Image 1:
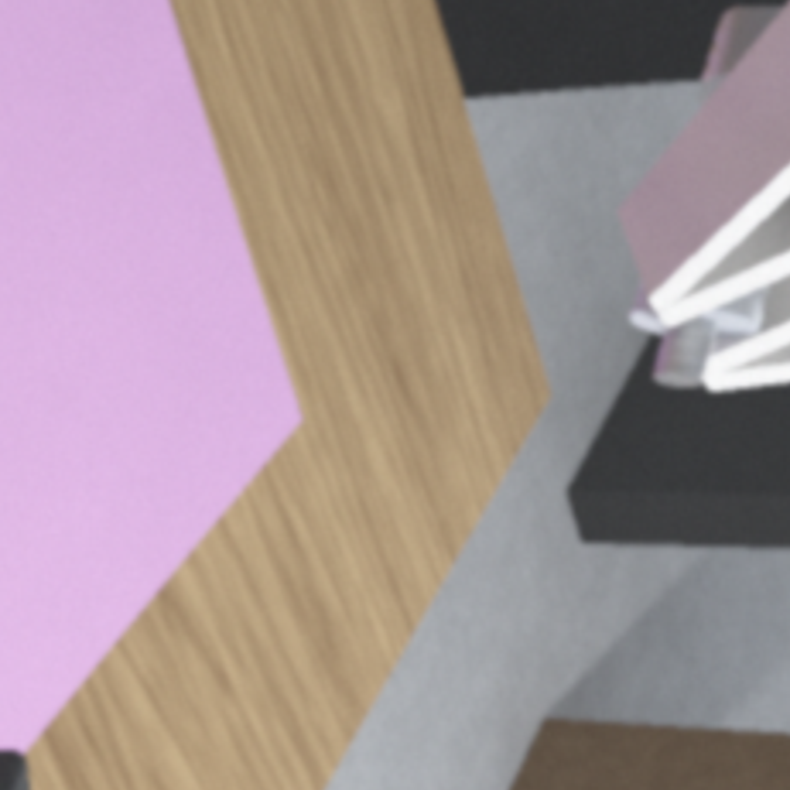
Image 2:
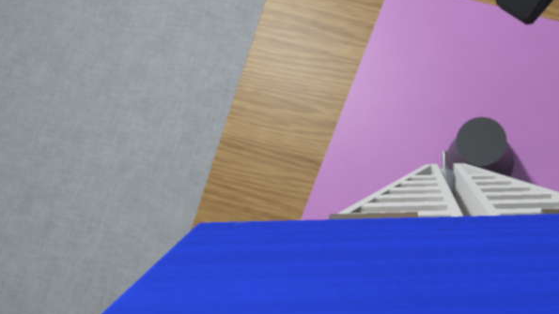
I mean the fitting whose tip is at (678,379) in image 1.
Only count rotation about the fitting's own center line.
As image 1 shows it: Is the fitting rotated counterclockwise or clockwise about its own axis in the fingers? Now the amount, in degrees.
15° clockwise
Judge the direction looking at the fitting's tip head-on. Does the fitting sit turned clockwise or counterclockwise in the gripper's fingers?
clockwise
